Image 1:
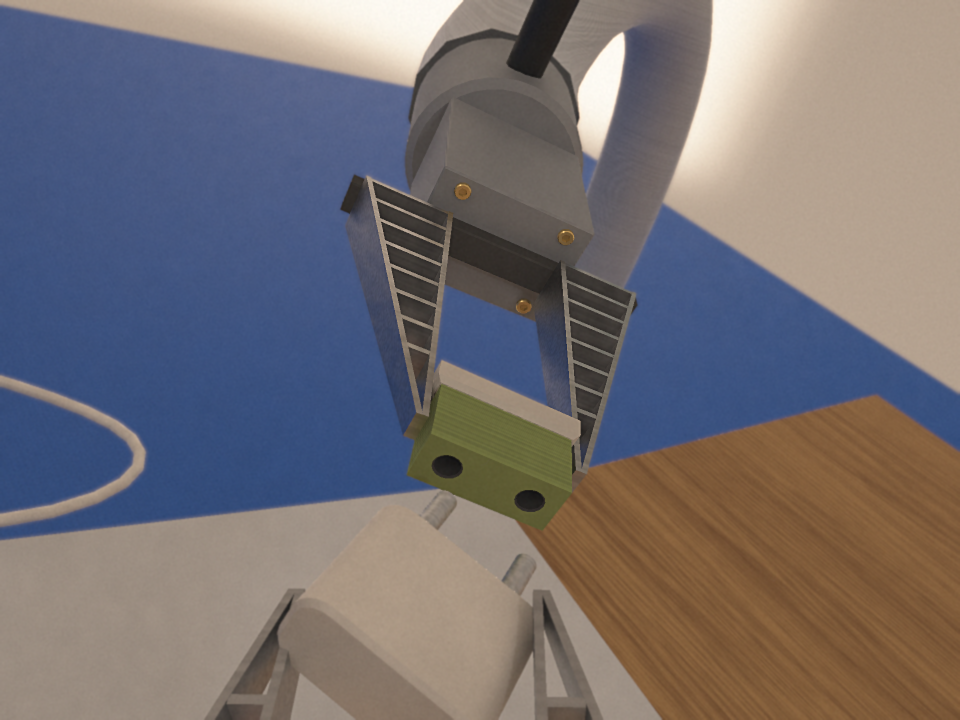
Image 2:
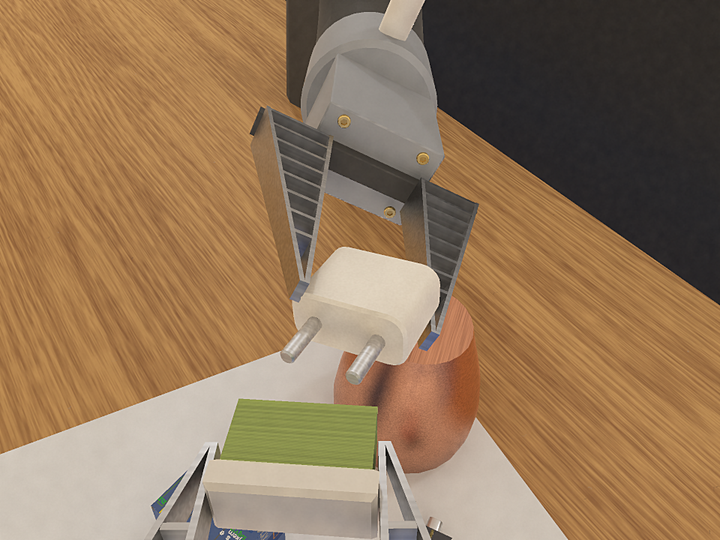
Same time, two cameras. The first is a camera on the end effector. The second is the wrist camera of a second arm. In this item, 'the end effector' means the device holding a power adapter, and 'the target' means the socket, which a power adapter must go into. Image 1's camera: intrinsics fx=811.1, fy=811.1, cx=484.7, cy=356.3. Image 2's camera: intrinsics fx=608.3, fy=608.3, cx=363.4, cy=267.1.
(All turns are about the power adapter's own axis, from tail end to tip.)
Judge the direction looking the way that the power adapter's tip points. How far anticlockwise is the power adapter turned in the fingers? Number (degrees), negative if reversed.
-31

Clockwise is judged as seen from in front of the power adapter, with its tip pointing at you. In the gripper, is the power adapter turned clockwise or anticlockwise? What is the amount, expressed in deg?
31 degrees anticlockwise

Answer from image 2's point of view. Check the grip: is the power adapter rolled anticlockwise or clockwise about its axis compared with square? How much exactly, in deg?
31 degrees anticlockwise
